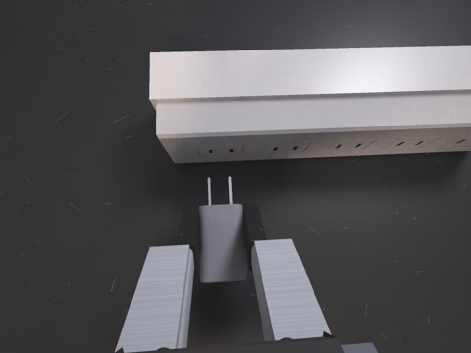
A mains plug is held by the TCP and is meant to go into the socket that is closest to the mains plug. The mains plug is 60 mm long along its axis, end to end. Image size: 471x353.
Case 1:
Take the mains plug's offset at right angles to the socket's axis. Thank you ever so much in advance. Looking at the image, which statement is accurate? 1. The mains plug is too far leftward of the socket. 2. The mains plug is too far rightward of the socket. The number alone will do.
1
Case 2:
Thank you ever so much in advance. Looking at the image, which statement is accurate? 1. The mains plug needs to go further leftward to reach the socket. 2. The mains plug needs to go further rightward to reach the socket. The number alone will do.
2
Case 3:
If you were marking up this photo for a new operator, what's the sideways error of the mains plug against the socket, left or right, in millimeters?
Left, 1.8 mm
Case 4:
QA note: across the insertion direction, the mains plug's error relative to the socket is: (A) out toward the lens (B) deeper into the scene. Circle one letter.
B
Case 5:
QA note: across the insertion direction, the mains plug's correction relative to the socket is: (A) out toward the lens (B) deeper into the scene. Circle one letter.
A
